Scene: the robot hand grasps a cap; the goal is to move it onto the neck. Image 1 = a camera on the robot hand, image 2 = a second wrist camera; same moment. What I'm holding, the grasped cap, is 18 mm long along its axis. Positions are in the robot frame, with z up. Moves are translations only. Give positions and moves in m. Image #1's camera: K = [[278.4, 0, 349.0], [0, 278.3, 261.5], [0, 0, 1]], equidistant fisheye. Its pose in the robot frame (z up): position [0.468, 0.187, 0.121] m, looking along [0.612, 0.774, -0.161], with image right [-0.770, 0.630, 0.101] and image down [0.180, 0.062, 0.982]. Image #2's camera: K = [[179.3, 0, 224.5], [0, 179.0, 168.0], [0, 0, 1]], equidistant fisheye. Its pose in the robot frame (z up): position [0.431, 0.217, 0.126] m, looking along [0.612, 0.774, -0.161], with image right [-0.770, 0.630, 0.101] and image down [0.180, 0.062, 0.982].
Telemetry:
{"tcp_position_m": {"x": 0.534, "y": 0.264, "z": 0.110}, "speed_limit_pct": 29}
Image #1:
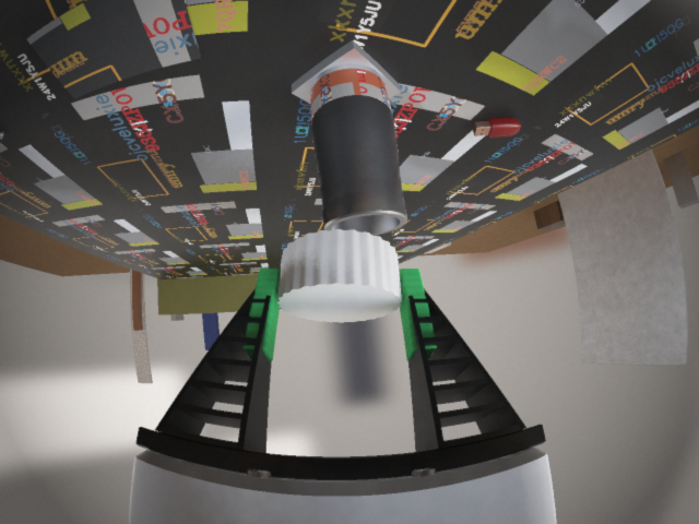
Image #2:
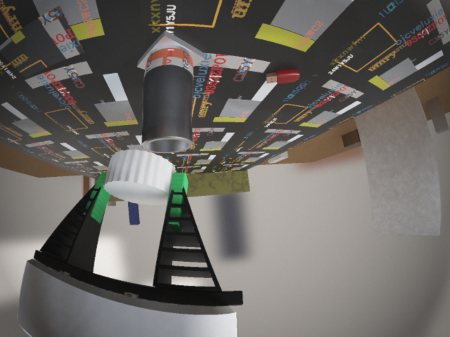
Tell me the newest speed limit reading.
29%
